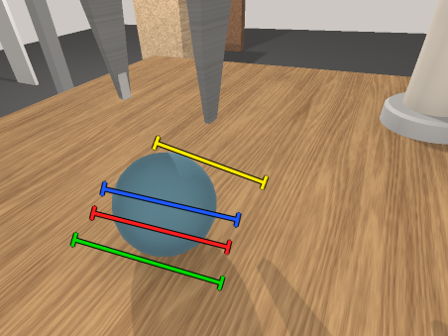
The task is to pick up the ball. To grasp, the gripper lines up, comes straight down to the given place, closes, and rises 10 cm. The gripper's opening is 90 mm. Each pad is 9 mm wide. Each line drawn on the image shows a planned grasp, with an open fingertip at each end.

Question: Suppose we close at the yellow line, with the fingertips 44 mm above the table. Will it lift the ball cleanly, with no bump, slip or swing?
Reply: No
